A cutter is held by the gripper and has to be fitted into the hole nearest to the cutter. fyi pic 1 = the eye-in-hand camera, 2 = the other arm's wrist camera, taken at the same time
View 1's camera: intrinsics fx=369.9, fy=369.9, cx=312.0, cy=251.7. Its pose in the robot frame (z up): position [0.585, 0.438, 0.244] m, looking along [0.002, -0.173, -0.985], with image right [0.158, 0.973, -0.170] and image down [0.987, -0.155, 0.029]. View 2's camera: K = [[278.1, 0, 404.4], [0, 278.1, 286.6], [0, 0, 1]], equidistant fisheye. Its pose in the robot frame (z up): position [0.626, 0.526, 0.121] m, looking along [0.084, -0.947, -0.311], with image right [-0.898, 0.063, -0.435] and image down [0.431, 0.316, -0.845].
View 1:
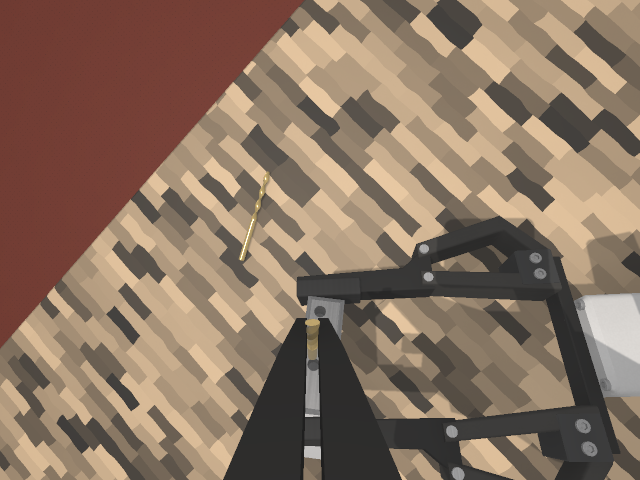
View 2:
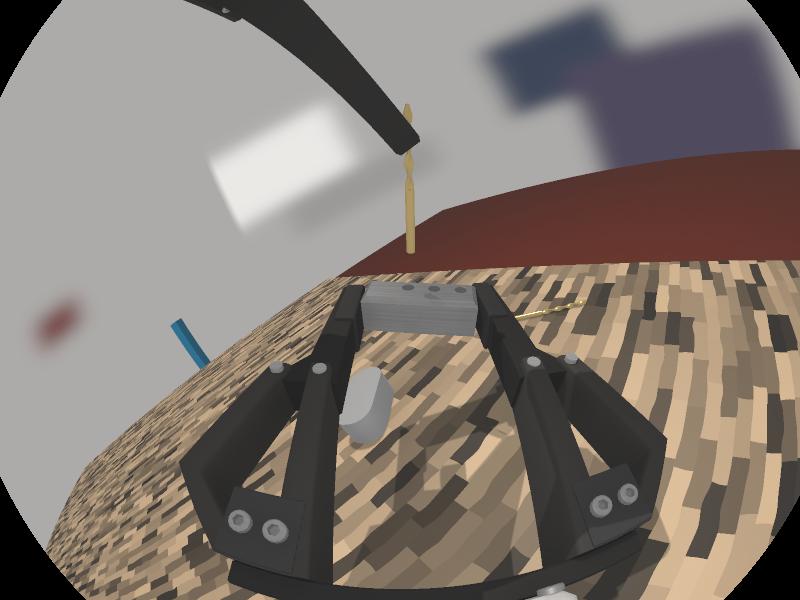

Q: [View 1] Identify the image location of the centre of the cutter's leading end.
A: [312, 355]

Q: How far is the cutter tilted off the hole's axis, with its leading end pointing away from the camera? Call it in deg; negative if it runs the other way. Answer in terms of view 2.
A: 0

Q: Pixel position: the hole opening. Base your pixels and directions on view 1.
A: [313, 364]

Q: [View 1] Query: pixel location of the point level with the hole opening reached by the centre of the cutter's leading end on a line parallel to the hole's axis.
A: [312, 360]

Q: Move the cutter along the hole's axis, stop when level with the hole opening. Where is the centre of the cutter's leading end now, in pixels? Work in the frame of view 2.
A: [411, 286]

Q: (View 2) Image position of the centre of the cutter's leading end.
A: [410, 252]

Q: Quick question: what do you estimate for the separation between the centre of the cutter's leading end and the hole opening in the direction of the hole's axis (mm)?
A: 17.7

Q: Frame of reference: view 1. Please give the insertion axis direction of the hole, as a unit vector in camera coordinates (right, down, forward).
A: [0.00, 0.39, 0.92]

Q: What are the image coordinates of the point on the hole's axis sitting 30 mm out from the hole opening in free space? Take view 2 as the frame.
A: [406, 226]

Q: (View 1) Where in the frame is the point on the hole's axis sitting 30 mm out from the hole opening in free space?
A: [313, 355]

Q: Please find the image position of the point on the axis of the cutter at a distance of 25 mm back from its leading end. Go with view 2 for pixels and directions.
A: [409, 196]

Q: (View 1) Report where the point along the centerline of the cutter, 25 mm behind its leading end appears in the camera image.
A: [312, 345]

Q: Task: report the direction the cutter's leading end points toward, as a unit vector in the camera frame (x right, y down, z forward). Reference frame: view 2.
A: [0.03, 0.85, 0.52]

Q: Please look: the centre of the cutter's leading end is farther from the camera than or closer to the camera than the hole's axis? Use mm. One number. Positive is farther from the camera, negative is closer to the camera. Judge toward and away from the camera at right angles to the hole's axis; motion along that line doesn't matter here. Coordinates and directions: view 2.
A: 0.5

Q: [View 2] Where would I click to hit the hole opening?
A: [408, 287]
